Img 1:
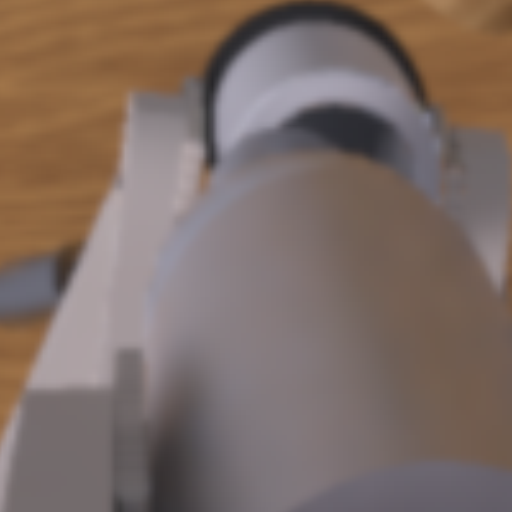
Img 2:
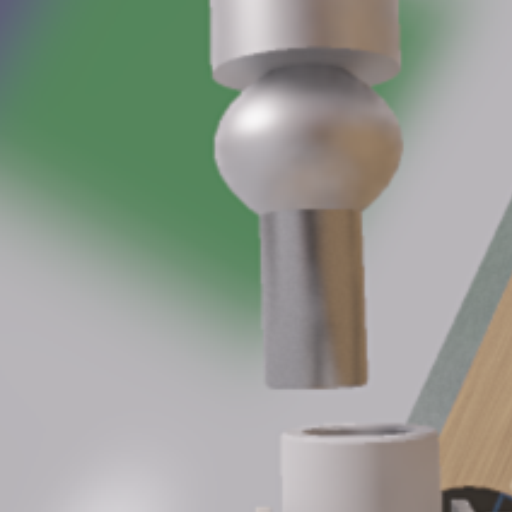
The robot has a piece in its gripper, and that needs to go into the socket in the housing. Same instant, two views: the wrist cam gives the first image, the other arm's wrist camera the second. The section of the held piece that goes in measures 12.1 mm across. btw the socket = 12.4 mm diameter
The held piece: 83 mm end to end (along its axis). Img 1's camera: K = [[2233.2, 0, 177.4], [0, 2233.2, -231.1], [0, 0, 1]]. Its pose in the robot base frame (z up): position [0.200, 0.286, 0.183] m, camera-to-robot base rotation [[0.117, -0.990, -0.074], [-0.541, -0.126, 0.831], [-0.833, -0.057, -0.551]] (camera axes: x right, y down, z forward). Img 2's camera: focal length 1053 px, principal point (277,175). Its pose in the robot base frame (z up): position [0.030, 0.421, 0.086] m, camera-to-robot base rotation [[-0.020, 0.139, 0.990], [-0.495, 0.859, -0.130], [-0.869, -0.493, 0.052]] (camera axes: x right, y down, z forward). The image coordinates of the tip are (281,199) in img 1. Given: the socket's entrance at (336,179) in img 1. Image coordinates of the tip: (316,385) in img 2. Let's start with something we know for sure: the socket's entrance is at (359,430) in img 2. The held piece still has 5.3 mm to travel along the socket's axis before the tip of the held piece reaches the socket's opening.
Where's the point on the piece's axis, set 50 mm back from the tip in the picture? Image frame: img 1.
(346,446)
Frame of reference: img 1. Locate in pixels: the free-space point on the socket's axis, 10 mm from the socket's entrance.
(349,213)
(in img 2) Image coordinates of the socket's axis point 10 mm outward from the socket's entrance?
(355,343)
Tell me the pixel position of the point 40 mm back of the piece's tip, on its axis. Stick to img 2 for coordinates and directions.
(305,49)
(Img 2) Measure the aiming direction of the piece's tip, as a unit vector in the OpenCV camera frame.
[0.03, 0.99, -0.13]
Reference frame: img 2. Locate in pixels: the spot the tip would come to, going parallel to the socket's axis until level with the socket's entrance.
(317,432)
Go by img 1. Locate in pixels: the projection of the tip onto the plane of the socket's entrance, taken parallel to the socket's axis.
(276,182)
